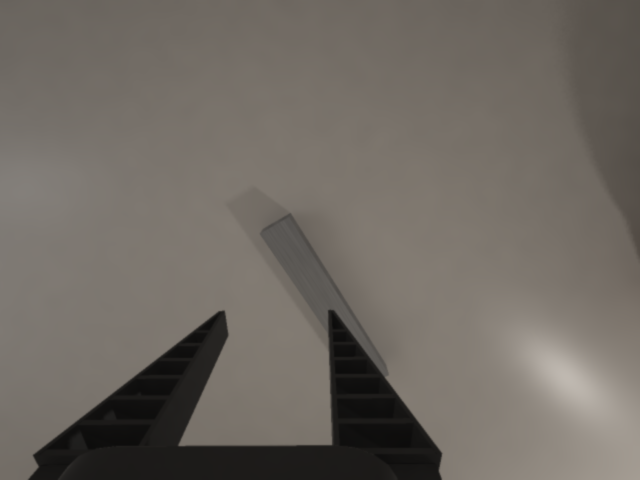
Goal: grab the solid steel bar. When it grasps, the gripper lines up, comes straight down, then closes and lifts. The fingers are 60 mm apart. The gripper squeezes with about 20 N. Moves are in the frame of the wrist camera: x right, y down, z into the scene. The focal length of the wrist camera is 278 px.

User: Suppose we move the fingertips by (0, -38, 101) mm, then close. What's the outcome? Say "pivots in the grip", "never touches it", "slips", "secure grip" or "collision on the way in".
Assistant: pivots in the grip

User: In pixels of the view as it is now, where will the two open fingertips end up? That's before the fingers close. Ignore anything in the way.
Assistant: (262, 252) and (325, 251)

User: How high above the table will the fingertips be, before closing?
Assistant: 9 mm

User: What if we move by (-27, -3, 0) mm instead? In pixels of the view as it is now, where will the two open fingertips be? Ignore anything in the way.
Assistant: (180, 318) and (281, 318)

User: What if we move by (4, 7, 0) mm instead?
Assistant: (233, 335) and (334, 335)

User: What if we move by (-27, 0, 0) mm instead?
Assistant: (180, 323) and (281, 322)

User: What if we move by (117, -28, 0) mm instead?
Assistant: (424, 276) and (526, 275)

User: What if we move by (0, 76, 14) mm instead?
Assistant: (234, 433) and (327, 433)

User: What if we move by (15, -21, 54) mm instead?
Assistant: (268, 275) and (345, 275)

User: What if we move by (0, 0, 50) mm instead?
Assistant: (248, 304) and (326, 303)

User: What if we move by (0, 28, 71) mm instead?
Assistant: (254, 331) and (325, 331)
